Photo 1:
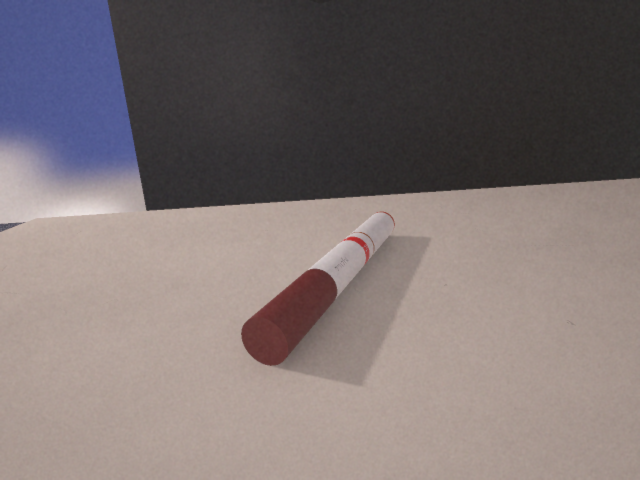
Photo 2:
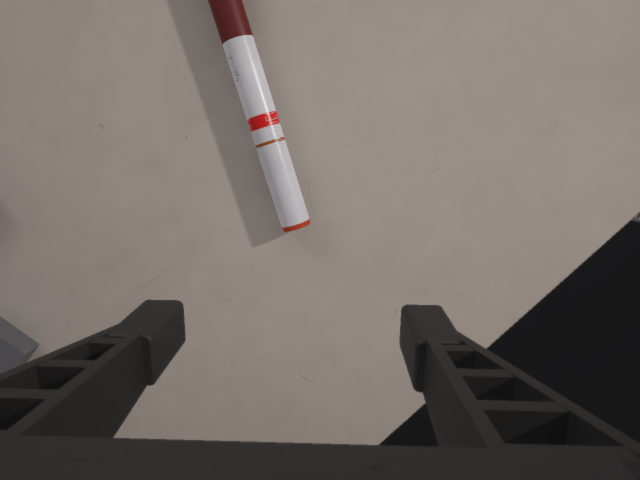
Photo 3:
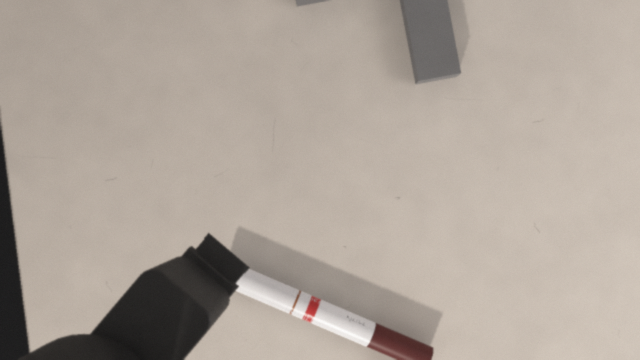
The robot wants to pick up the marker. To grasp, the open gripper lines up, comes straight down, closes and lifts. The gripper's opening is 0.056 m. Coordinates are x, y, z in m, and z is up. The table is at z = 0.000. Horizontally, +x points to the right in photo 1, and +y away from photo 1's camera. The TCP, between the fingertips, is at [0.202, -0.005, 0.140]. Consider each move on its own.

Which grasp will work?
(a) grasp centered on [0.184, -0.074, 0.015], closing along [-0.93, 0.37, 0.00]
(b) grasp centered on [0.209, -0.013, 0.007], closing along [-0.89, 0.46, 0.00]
(b)

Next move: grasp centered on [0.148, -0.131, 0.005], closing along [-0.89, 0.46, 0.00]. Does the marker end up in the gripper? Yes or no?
Yes

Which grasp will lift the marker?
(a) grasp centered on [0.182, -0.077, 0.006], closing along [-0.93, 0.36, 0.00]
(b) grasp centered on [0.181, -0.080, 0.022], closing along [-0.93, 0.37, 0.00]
(a)

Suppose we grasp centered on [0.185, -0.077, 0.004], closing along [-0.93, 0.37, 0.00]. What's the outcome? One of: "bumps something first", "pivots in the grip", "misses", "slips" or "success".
success

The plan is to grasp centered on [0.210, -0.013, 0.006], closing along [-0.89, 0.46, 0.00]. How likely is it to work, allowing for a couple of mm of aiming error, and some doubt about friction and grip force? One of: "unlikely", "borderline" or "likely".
likely

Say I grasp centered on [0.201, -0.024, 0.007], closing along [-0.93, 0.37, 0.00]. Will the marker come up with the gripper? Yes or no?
Yes
